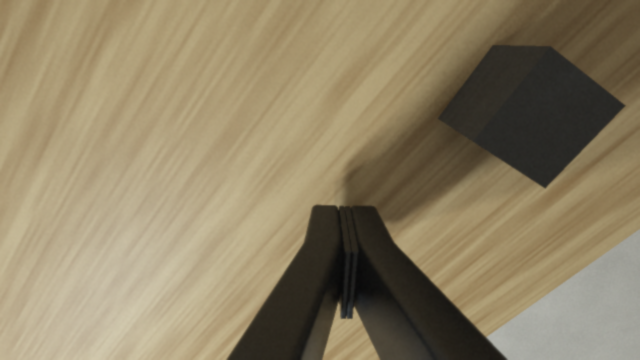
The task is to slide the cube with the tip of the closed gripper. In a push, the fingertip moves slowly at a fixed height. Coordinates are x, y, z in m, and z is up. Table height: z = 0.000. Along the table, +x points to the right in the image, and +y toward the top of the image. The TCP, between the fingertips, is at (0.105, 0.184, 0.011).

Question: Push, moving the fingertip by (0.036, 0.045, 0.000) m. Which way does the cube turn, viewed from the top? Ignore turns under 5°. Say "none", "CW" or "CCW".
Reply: CW
